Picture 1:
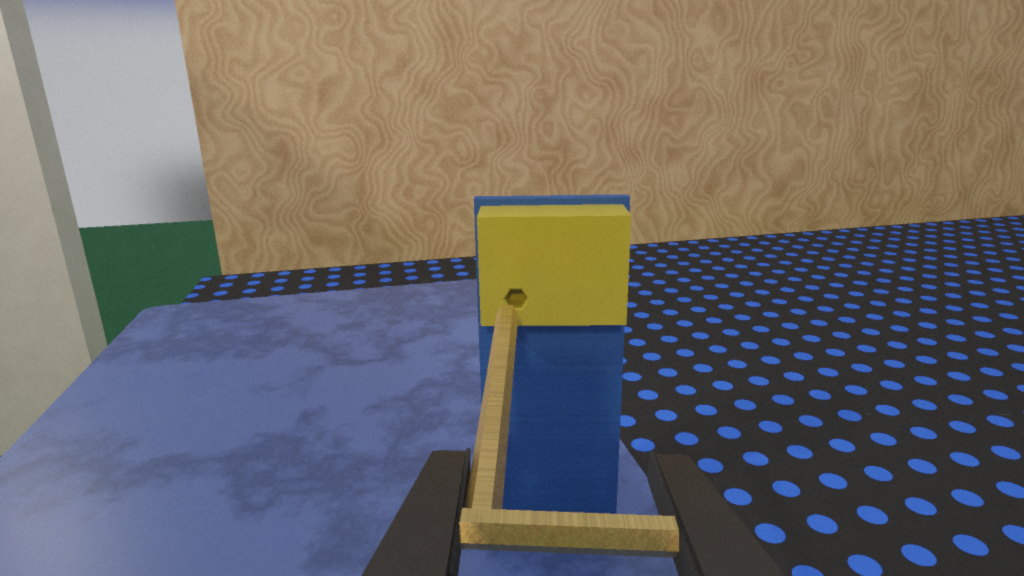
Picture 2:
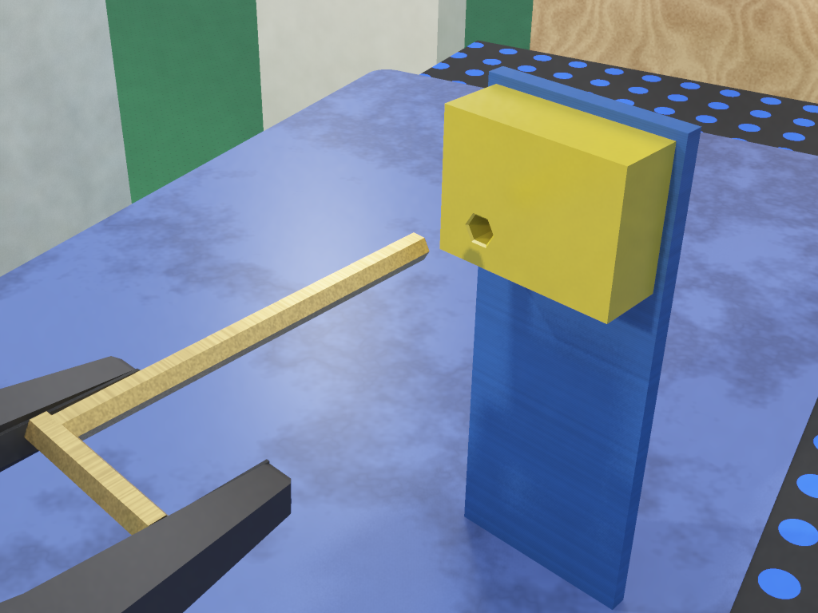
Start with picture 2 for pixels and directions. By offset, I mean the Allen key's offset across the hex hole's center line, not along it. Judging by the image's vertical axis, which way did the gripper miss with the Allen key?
Up
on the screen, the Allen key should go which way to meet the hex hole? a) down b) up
a
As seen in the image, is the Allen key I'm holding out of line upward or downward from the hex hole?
upward
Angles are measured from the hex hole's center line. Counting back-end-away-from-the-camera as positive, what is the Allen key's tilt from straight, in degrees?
2 degrees
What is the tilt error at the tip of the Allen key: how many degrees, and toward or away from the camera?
2° toward the camera
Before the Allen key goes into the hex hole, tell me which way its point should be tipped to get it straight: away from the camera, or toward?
Away
